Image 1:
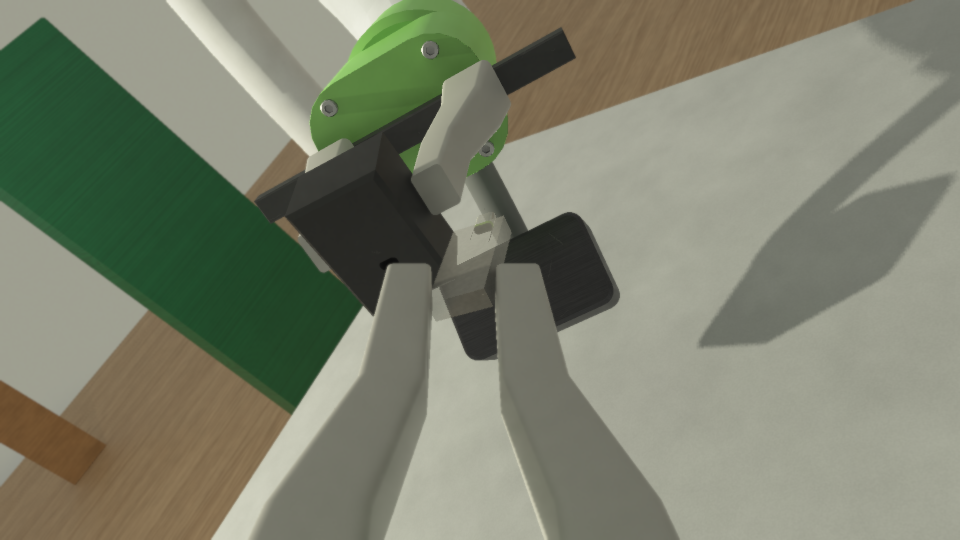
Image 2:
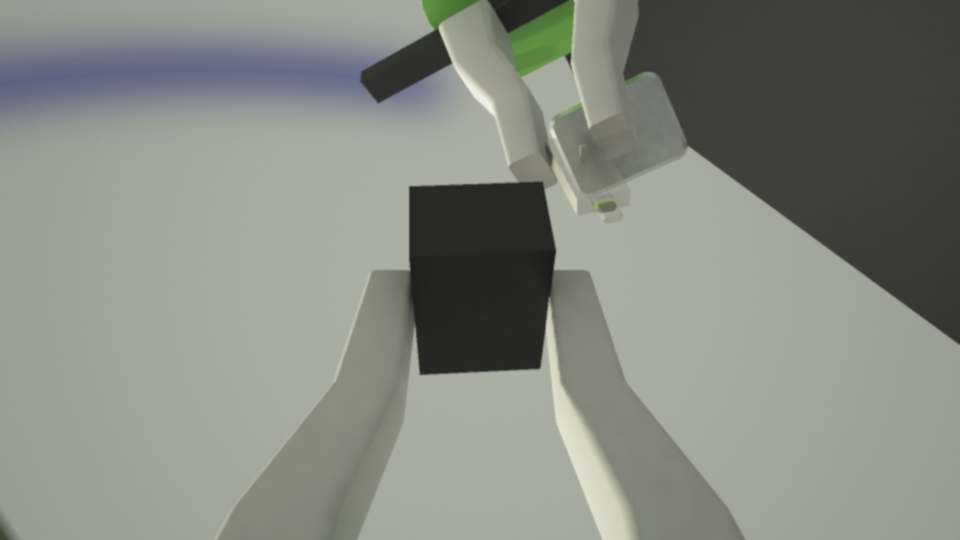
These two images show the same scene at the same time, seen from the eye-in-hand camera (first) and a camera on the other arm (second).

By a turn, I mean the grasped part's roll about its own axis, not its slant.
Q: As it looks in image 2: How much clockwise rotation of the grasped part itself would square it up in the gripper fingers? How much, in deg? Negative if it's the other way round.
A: -25
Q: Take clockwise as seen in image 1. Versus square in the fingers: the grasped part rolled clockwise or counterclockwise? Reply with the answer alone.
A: counterclockwise
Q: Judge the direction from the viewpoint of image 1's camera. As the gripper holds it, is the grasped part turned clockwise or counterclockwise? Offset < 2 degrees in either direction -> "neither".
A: counterclockwise
